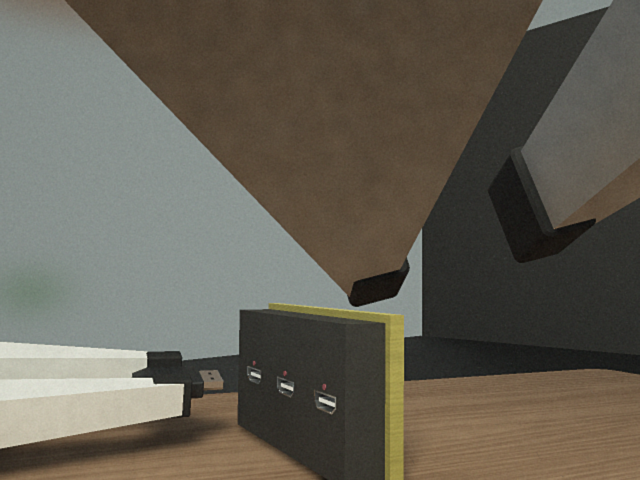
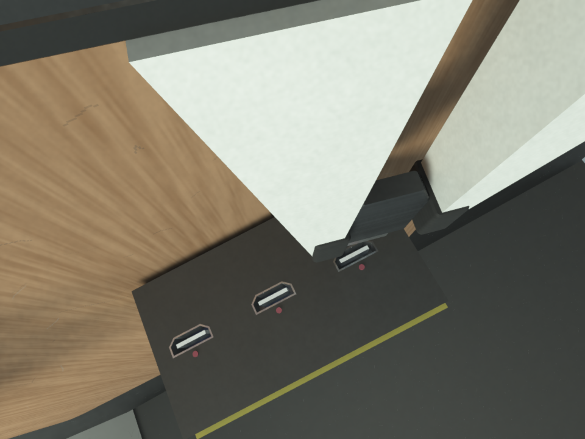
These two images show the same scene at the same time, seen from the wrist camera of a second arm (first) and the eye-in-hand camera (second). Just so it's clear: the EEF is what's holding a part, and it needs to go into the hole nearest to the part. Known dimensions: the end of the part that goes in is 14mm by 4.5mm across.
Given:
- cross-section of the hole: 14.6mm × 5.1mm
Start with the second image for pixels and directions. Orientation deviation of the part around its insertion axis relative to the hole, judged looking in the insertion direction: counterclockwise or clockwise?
clockwise

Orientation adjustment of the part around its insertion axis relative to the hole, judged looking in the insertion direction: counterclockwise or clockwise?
counterclockwise

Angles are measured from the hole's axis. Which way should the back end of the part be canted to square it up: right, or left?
It should be canted left.

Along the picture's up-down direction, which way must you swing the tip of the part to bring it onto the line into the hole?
Upward

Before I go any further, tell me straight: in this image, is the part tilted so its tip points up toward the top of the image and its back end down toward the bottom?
No

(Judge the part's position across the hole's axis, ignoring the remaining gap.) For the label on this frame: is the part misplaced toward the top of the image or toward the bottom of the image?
Top

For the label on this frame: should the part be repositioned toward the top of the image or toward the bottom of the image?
Bottom

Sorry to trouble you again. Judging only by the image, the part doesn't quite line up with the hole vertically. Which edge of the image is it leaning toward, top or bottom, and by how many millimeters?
Top, 3 mm

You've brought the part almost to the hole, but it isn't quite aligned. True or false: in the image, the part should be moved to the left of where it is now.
True

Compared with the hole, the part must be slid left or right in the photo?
Left
